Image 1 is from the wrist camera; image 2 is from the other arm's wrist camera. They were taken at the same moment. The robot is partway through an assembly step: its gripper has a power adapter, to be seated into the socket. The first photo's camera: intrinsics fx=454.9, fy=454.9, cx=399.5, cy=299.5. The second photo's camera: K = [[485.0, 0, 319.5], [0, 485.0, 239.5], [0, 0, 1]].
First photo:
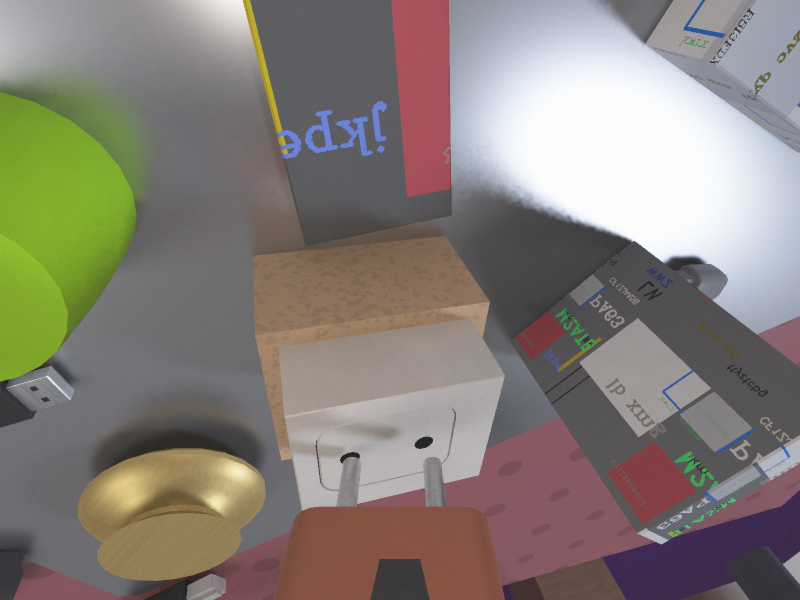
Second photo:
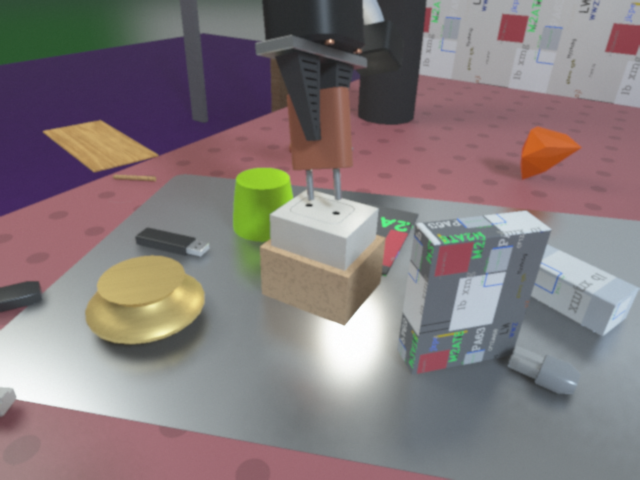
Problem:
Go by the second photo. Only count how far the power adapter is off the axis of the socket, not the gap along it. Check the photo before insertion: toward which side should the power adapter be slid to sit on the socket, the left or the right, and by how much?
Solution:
The left, 1.0 mm

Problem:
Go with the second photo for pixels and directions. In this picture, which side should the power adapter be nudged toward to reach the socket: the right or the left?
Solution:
It should be nudged toward the left.

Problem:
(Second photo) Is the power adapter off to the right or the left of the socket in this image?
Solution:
The right

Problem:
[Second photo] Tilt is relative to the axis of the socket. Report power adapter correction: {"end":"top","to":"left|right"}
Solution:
{"end":"top","to":"right"}

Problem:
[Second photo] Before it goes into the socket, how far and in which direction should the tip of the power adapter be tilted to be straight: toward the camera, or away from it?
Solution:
21° away from the camera

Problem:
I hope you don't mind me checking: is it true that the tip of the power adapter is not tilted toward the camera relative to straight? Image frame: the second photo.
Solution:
No

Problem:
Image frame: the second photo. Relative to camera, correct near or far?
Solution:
Near

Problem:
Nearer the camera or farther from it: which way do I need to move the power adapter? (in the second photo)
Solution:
Nearer the camera.
